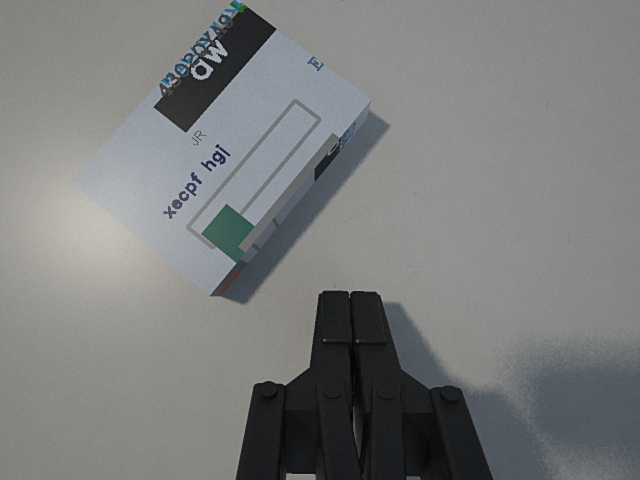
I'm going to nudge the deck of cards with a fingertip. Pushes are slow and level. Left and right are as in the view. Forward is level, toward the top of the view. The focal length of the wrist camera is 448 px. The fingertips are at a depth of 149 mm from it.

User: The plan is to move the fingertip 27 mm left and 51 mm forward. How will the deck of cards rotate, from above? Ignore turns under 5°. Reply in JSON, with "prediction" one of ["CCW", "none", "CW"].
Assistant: {"prediction": "CCW"}

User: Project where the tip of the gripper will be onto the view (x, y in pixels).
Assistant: (269, 172)

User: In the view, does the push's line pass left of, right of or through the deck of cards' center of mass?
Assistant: Right of it
